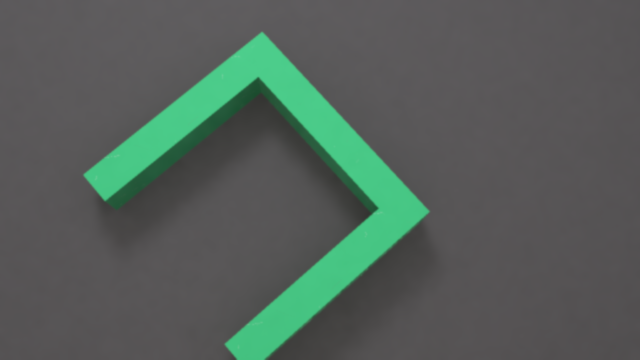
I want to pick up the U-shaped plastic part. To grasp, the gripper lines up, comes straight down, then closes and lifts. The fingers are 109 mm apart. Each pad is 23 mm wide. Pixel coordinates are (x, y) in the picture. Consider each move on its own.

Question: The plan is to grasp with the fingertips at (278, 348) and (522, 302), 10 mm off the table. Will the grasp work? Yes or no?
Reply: No

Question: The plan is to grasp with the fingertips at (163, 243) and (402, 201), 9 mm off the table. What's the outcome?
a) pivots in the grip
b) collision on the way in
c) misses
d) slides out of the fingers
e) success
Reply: b

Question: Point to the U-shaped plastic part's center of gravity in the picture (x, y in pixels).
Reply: (278, 180)

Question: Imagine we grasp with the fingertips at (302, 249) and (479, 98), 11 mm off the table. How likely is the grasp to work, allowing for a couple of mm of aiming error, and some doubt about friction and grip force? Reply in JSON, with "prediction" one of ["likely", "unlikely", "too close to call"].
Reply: {"prediction": "too close to call"}
